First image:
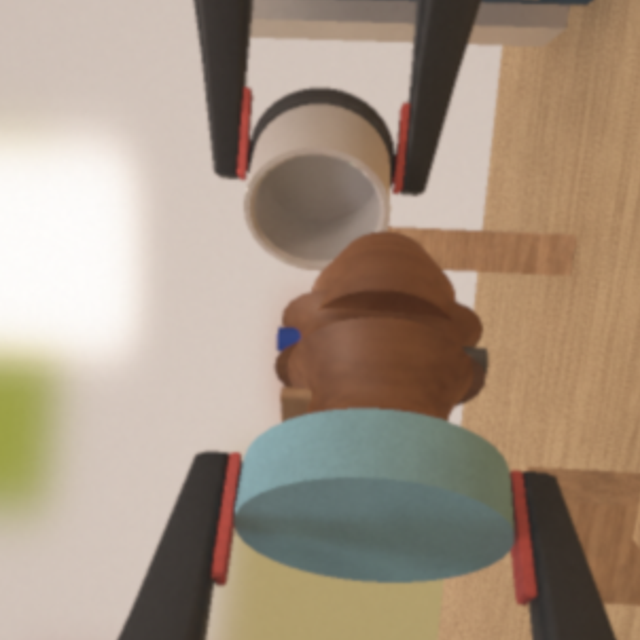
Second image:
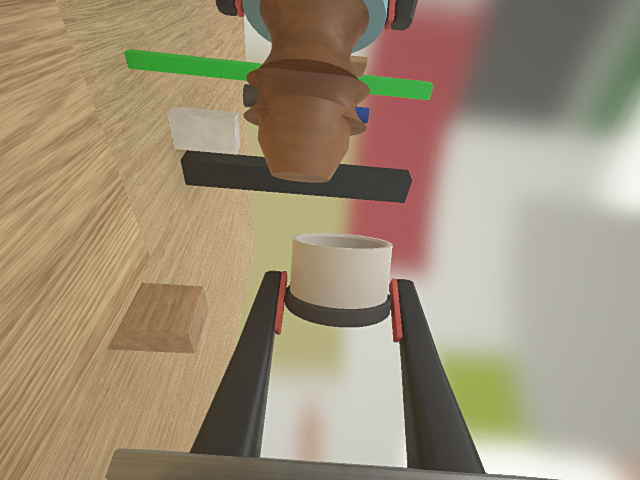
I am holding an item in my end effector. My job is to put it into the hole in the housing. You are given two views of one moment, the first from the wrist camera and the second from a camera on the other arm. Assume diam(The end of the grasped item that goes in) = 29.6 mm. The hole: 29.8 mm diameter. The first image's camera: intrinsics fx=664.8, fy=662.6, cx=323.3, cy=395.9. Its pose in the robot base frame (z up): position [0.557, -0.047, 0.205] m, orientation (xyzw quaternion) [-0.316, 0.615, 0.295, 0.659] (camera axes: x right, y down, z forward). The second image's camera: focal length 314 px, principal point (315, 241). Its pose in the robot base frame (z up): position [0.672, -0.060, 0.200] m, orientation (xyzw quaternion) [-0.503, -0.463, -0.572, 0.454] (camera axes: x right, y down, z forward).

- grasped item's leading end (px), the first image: (384, 265)
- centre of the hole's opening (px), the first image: (316, 214)
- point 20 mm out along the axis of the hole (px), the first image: (311, 270)
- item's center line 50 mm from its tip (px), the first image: (374, 476)
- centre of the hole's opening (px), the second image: (341, 240)
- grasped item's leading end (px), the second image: (300, 177)
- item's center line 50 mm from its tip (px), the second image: (314, 20)
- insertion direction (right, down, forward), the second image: [-0.06, 0.99, 0.16]
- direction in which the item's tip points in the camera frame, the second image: [-0.09, 0.99, 0.05]
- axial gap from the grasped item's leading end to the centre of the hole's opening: 20 mm
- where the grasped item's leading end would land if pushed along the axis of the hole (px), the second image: (297, 238)
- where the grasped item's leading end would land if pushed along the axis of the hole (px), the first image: (383, 208)
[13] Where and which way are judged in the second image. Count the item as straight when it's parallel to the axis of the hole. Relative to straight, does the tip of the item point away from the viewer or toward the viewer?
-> toward
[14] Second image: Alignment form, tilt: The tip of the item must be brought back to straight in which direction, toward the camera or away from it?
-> The tip must be brought back 6° away from the camera.
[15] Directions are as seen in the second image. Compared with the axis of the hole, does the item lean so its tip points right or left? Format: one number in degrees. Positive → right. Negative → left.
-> -1
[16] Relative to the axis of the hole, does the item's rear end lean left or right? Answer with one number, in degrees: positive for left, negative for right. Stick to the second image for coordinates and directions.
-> -1
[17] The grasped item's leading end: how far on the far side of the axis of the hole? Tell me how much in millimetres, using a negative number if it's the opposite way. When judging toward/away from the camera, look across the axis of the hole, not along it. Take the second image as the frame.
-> -4
